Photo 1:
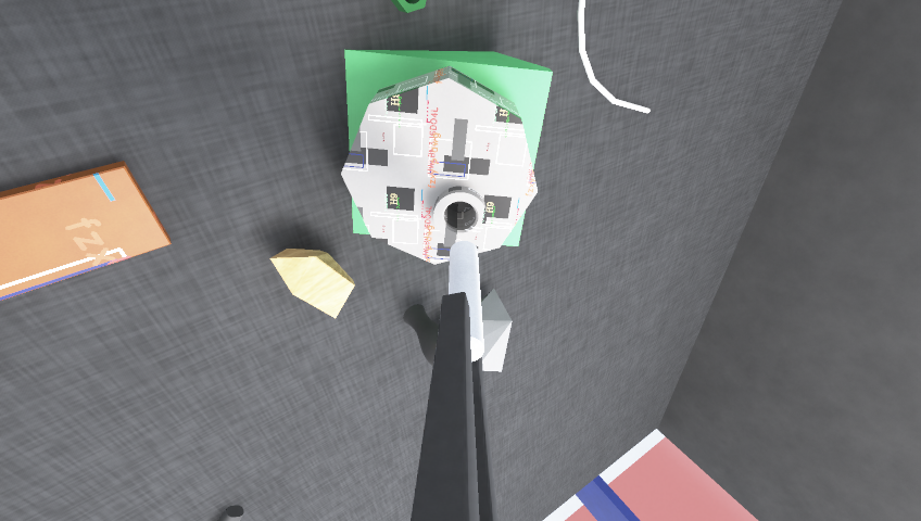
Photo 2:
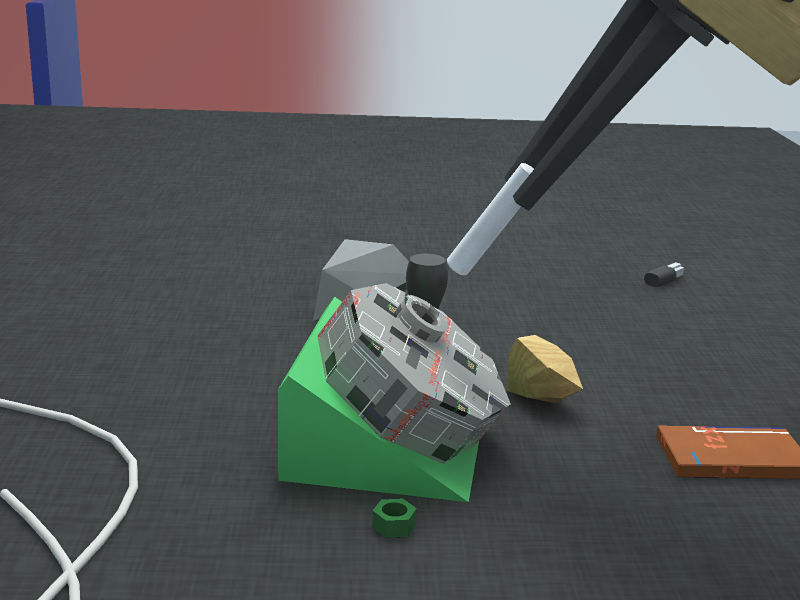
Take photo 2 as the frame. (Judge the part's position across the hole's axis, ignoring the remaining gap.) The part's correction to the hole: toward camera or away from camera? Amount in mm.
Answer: Toward camera, 3 mm.

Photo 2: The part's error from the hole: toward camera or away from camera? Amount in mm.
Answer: Away from camera, 3 mm.

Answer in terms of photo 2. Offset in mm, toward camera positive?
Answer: -3 mm

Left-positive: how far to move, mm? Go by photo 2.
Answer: -3 mm

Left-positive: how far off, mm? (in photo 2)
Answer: 3 mm

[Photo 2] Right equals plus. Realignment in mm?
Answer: 3 mm
